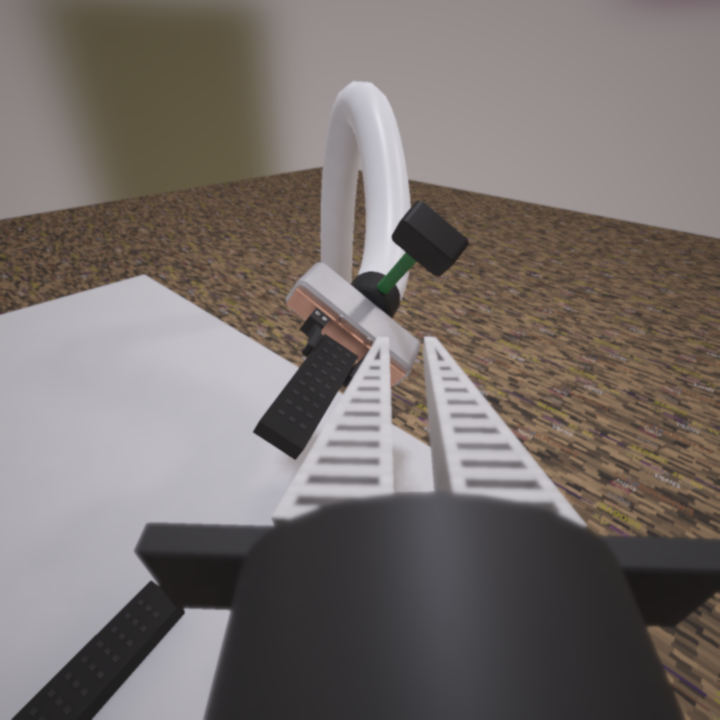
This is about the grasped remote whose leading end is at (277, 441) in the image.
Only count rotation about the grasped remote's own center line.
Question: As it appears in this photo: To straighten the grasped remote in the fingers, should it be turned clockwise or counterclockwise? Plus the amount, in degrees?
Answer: clockwise, 6°

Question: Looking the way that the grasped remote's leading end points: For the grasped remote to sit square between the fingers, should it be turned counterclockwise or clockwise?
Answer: counterclockwise
